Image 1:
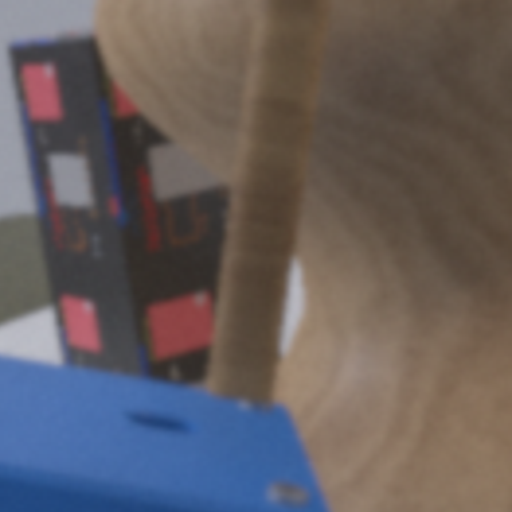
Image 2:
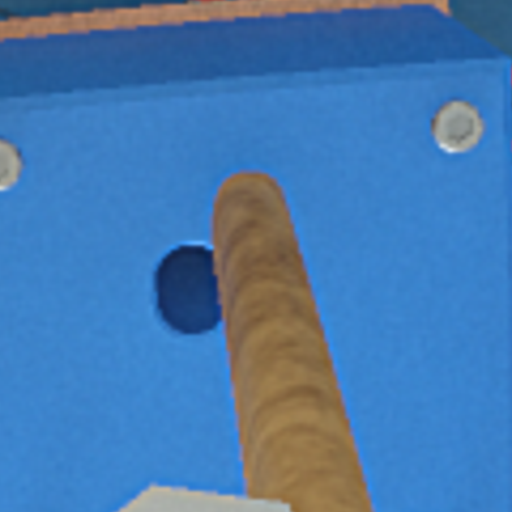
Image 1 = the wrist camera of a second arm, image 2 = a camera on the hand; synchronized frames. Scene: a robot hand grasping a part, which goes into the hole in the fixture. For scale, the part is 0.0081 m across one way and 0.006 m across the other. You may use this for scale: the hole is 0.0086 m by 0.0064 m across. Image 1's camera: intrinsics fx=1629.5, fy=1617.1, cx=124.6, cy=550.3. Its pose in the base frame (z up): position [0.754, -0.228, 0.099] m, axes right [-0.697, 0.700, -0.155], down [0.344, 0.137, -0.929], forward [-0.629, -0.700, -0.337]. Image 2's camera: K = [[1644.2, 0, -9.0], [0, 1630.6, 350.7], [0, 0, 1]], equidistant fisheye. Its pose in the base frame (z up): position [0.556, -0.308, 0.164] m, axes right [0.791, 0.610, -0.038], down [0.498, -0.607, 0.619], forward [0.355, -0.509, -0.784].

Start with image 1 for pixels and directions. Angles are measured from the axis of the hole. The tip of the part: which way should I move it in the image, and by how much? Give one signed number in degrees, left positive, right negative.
4°
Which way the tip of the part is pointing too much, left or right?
It points too much to the right.
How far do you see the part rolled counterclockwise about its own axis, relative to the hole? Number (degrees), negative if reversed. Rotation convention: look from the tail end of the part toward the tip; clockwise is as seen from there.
-14
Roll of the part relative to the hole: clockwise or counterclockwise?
Clockwise
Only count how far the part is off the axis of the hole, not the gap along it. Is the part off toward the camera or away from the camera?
toward the camera
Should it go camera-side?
No.
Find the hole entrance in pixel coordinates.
[161, 421]
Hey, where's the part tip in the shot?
[239, 396]
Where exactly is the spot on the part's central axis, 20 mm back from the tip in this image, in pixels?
[262, 229]
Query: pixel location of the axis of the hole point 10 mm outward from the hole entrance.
[176, 343]
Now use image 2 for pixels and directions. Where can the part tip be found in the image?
[247, 214]
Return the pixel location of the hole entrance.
[192, 291]
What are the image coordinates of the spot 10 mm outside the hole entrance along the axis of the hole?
[197, 325]
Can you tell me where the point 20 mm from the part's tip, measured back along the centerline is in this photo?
[266, 301]
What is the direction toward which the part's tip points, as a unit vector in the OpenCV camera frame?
[0.08, -0.40, 0.92]
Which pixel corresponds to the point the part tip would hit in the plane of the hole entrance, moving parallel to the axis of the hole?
[242, 197]
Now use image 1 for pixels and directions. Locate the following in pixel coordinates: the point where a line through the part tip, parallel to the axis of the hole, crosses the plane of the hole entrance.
[229, 444]
